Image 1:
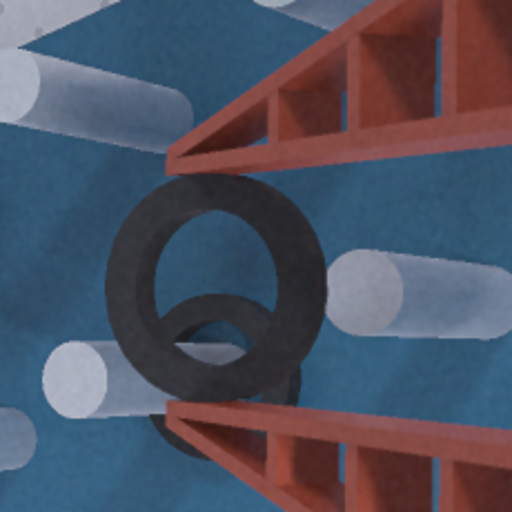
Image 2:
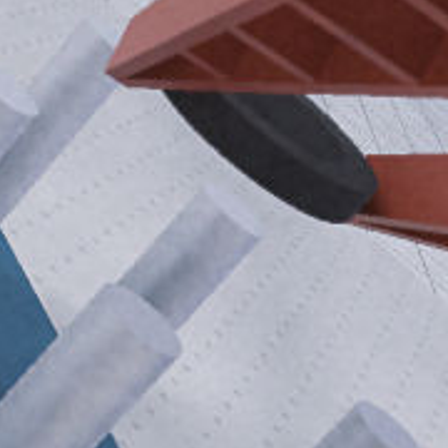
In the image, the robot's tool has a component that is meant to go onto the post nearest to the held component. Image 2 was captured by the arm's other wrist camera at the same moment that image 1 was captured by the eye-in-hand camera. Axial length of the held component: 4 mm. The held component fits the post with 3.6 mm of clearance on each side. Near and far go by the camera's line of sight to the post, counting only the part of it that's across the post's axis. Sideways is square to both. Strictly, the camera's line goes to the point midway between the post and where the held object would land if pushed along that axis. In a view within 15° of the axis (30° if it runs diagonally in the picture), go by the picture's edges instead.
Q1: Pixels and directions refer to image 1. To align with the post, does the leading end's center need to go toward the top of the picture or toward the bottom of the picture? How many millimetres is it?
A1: up, 0.7 mm
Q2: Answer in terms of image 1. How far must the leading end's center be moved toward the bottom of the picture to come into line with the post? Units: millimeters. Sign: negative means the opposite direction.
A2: -0.7
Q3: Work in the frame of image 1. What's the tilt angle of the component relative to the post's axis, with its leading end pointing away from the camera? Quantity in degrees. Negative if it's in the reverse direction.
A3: 1
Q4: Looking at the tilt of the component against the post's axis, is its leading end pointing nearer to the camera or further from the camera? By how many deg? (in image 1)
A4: further, 1 deg
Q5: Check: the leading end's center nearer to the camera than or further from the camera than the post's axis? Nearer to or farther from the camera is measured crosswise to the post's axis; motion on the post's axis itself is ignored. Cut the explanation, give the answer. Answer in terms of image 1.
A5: further
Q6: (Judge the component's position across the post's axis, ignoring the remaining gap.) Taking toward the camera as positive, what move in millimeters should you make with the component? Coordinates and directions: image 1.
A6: 8.2 mm
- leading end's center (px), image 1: (222, 287)
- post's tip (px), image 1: (361, 292)
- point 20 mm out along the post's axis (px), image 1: (286, 286)
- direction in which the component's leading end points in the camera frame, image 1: [0.59, -0.02, 0.81]
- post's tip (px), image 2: (142, 319)
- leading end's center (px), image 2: (250, 138)
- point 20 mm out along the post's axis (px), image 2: (276, 172)
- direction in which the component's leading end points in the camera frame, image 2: [-0.58, 0.74, 0.34]
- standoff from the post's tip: 19.3 mm
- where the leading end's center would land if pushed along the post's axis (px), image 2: (127, 276)
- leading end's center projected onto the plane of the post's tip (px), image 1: (297, 293)
